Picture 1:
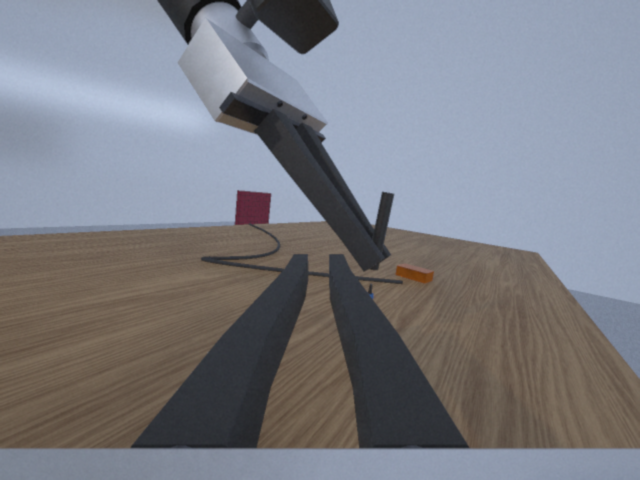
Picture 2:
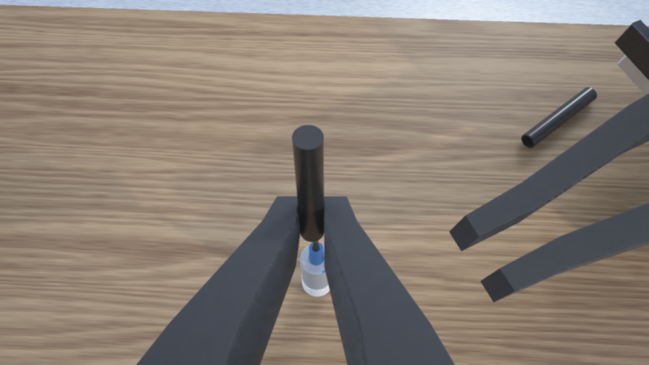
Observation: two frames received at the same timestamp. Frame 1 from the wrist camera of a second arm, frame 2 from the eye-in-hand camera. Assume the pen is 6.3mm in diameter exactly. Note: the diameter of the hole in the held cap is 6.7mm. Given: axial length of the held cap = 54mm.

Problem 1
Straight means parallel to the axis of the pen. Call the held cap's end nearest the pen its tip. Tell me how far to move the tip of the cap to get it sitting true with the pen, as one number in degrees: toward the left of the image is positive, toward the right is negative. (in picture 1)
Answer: -3°
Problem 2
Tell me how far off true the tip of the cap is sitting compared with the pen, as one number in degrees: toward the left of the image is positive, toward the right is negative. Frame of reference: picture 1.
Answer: 3°
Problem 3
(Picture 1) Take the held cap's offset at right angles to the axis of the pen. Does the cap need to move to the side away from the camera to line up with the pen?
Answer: No
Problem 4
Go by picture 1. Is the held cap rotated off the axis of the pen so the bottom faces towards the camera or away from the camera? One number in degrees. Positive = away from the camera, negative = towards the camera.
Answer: 1
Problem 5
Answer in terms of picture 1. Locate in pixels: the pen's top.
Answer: (371, 284)
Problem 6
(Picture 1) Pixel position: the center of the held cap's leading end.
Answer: (372, 268)
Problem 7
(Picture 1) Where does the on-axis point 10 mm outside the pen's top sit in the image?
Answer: (373, 270)
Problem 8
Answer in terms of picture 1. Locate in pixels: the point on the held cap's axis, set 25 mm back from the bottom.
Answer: (379, 234)
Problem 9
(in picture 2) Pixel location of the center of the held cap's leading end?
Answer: (312, 231)
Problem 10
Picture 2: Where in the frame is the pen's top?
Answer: (315, 240)
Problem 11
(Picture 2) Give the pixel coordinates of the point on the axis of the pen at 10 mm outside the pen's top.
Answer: (315, 229)
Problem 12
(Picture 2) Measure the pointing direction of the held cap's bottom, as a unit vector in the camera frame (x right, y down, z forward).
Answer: [0.00, 0.56, 0.83]
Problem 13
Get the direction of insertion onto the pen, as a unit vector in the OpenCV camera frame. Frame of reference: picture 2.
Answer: [0.00, 0.51, 0.86]
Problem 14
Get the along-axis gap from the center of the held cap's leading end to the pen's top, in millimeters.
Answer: 11
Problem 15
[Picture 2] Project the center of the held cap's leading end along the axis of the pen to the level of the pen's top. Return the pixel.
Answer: (312, 243)
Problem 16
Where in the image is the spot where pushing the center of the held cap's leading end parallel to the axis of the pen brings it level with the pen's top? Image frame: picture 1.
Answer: (370, 283)
